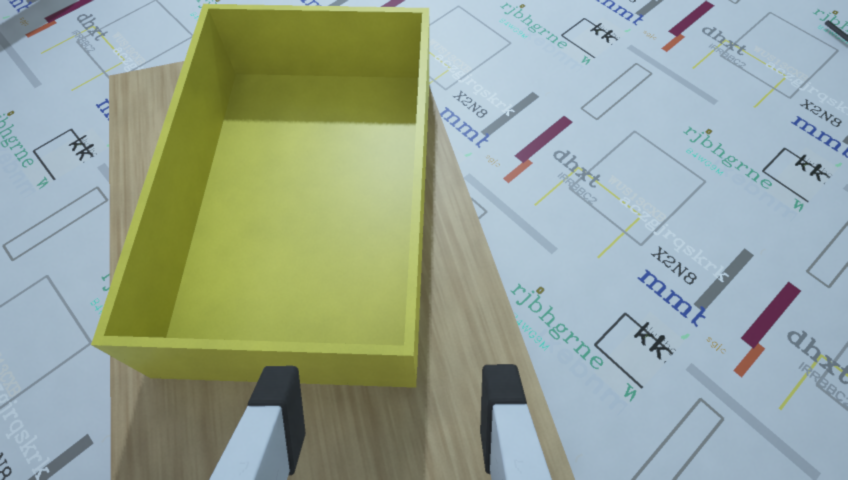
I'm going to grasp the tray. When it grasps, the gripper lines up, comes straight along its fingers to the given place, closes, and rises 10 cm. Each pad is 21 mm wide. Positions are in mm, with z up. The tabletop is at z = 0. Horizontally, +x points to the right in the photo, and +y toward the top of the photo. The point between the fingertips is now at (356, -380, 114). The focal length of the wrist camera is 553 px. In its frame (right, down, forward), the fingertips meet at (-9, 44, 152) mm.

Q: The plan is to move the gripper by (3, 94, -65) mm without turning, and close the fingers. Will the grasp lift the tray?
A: Yes

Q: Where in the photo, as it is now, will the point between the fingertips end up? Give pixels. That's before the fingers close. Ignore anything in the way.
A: (412, 222)

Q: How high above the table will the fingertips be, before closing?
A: 49 mm

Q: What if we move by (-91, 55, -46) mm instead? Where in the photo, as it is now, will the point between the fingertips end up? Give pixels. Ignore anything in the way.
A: (172, 285)

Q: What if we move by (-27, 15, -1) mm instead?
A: (301, 348)
